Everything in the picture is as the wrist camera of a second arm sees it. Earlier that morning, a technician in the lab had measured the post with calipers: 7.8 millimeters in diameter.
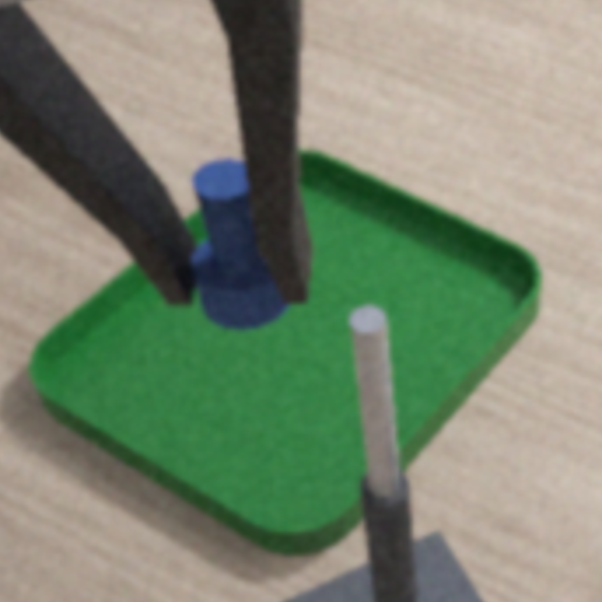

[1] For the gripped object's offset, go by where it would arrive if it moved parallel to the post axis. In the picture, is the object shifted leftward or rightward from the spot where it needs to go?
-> It's shifted leftward.
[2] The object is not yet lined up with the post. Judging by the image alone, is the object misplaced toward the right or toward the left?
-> Toward the left
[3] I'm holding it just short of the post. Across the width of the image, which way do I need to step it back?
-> To the right.
